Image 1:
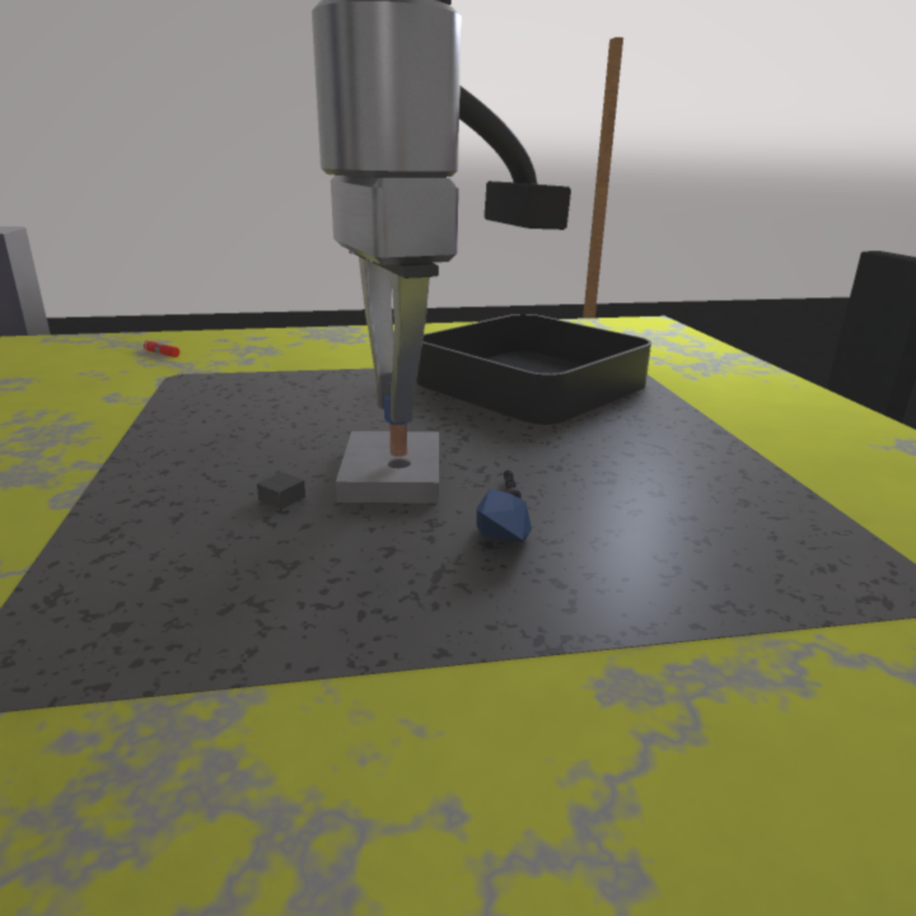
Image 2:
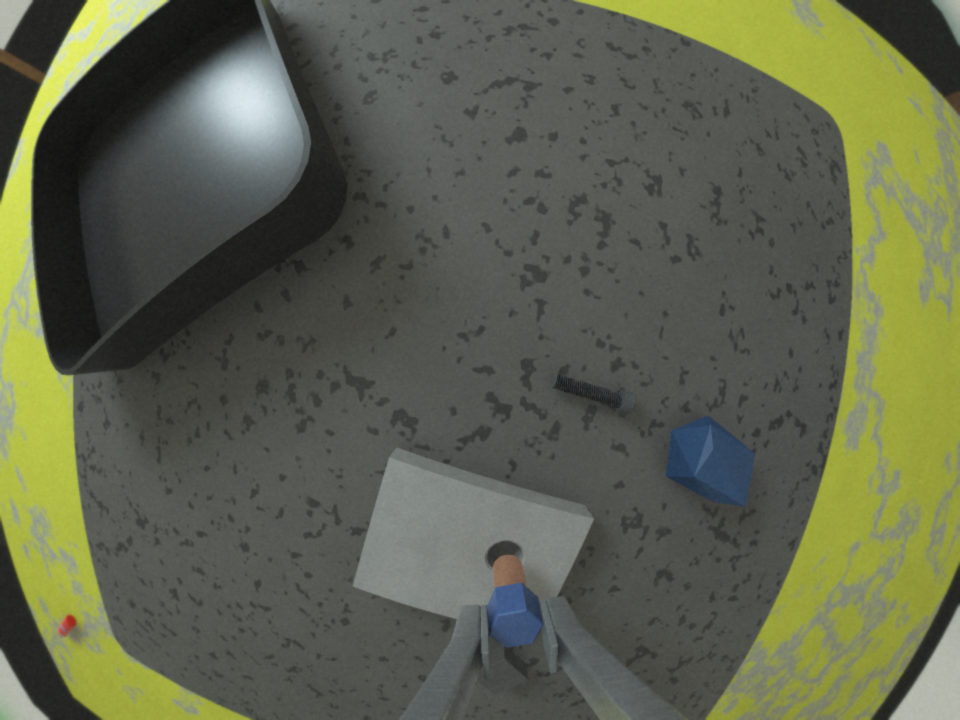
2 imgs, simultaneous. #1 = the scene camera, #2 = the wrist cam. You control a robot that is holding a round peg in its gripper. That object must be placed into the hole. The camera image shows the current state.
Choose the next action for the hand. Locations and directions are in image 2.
It's lined up and straight, so slide it straight in.
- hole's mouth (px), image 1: (398, 463)
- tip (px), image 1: (398, 453)
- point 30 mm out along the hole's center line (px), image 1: (397, 418)
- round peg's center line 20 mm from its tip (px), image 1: (398, 423)
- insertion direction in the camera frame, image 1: [-0.02, 0.91, 0.41]
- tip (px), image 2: (507, 566)
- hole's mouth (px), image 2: (505, 557)
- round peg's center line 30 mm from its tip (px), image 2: (514, 616)
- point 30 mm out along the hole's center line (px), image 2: (511, 603)
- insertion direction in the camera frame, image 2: [-0.01, -0.05, 1.00]
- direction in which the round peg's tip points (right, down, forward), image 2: [-0.01, -0.05, 1.00]
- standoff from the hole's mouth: 7 mm
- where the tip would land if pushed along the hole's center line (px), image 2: (506, 557)
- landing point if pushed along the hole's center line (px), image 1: (399, 463)
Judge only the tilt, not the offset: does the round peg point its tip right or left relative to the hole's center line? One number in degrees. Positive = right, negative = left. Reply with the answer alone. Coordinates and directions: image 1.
0
